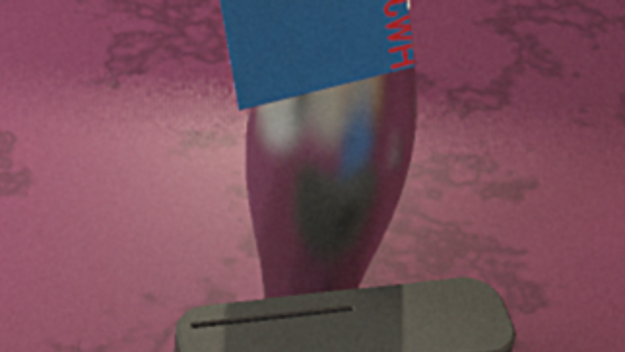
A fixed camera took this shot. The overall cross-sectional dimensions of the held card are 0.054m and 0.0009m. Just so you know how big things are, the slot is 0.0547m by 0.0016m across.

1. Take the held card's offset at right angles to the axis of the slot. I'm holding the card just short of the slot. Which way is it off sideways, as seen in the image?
Right.
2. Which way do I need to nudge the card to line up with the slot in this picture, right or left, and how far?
Left, 8 mm
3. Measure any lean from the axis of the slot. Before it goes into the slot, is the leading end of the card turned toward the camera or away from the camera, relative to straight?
toward
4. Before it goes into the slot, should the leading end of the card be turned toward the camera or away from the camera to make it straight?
away
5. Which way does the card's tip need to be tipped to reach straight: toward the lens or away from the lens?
Away from the lens, by 8°.
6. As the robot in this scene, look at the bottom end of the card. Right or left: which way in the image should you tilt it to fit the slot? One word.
left
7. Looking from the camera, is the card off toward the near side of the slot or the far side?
Far side
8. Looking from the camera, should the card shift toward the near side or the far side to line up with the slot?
Near side
